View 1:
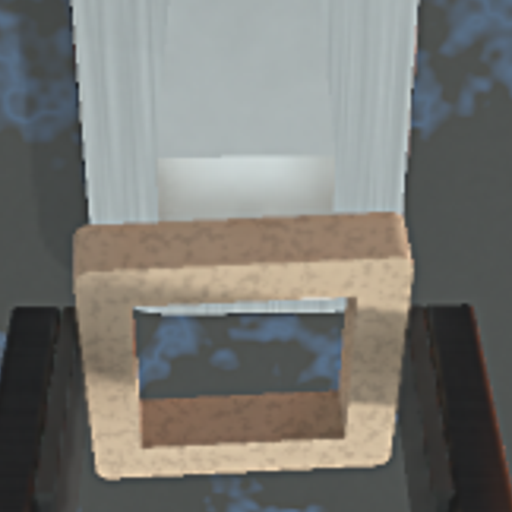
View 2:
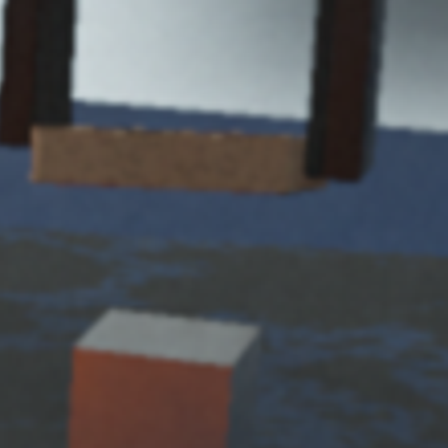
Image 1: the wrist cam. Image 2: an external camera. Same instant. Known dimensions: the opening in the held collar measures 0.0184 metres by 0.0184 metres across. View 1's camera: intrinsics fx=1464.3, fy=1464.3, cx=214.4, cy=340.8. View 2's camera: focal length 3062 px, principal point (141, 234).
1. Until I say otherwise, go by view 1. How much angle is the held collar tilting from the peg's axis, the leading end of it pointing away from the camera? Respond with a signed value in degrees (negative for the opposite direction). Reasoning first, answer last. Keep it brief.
If it were straight, the held collar would be seen about 38° from end-on
It's seen about 48° from end-on
Its tail end leans 48 - 38 = 10° away from the camera, so its leading end points towards the camera
So: -10
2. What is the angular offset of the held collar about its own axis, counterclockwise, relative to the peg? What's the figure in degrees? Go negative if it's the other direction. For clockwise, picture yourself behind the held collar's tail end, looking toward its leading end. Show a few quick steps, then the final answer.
Across its leading end, its midline runs from (86, 335) to (391, 320)
Matched to the peg, that would run from (86, 335) to (391, 320)
So it's rolled about 0°
So: 0
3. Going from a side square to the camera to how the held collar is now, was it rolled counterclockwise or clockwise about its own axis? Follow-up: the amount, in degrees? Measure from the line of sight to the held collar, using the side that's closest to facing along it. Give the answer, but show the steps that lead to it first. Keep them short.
Across its leading end, its midline runs from (86, 335) to (391, 320)
Square to the camera, that would run from (87, 341) to (392, 314)
So it's rolled about 3° clockwise
So: clockwise, 3 deg
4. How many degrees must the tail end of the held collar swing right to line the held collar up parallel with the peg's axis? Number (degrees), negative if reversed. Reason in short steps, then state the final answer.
Leading end at (239, 328)
10 mm back along its center line: (247, 416)
If it were straight, that would be at (239, 402)
The difference has a component of 7.3 px right
At about 12.13 px/mm, that's 7.3 / 12.13 = 0.6 mm
Its tail end leans asin(0.6 / 10) = 3° that way, so its leading end points left
So: -3
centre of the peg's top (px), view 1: (245, 231)
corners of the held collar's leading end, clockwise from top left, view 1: (73, 223), (404, 208), (381, 417), (97, 431)
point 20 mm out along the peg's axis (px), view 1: (247, 361)
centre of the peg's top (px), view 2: (169, 336)
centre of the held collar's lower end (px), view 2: (183, 186)
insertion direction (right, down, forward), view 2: [-0.06, 0.97, 0.22]
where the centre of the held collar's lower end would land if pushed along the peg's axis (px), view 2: (173, 340)
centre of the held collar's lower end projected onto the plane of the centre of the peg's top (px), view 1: (239, 221)
